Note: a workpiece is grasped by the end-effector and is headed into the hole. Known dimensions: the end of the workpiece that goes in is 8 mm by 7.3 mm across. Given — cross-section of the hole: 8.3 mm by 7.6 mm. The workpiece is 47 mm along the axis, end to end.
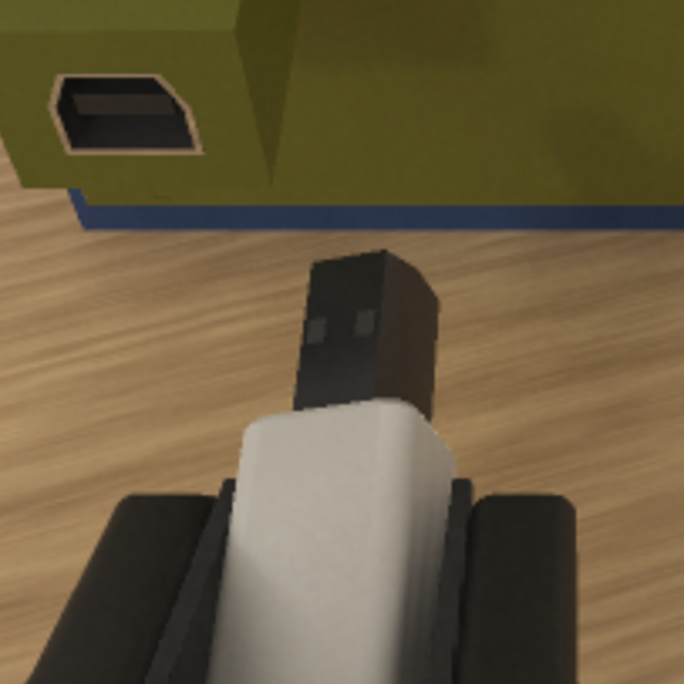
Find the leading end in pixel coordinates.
[369, 280]

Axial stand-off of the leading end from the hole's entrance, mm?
3.0 mm

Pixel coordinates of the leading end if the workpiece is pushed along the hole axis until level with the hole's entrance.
[372, 244]

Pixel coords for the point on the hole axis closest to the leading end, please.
[112, 151]

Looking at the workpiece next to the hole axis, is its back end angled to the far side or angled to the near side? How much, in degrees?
Far side, 1 degree

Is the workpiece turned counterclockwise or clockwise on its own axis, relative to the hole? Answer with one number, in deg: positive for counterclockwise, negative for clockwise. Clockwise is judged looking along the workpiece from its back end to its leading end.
17

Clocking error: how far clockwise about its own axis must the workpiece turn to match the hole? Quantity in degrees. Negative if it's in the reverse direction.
17

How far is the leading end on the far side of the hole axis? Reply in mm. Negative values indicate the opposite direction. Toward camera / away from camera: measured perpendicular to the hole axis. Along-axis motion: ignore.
11.1

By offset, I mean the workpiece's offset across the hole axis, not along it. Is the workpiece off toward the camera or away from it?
away
